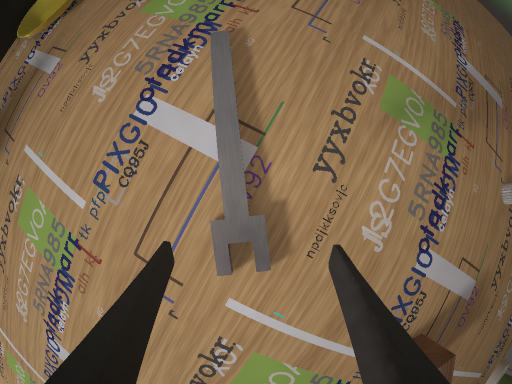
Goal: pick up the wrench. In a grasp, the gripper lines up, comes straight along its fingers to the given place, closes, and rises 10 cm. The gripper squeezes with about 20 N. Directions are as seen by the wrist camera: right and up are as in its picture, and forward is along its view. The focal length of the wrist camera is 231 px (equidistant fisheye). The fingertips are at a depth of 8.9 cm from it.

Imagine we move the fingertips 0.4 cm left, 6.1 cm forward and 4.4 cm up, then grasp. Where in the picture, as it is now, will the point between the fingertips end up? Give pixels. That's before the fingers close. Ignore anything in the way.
(247, 163)

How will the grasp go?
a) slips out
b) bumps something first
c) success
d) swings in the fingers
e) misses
e

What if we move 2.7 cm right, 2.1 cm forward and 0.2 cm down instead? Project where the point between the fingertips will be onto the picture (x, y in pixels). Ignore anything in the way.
(308, 247)

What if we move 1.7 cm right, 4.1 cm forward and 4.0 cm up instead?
(283, 165)
